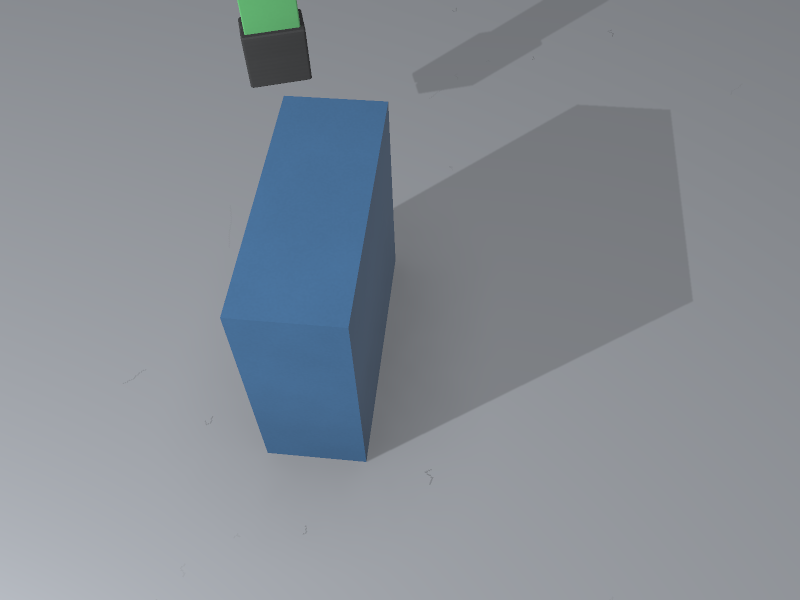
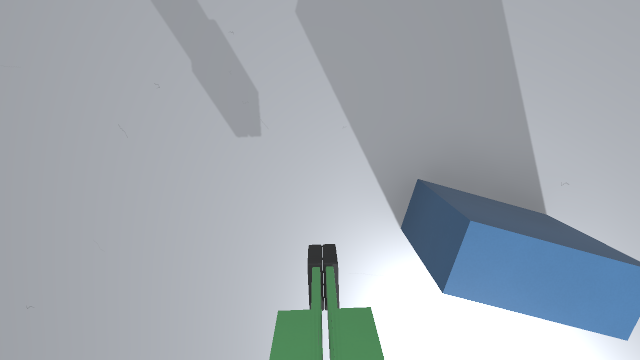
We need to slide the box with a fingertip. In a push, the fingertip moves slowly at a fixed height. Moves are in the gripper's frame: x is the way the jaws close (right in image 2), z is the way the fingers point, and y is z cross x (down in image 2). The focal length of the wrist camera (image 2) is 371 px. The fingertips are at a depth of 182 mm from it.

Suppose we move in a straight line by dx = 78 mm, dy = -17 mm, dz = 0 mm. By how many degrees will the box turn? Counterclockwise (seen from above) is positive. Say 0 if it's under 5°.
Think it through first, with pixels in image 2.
The push goes from [322, 265] to [483, 226].
In image 2, it goes mostly right.
The center of mass is at [504, 246]. Projected to the push's height, it's at [514, 253].
The push's line passes above the center of mass.
Pushing right, above the center of mass, turns it clockwise.
Answer: -8
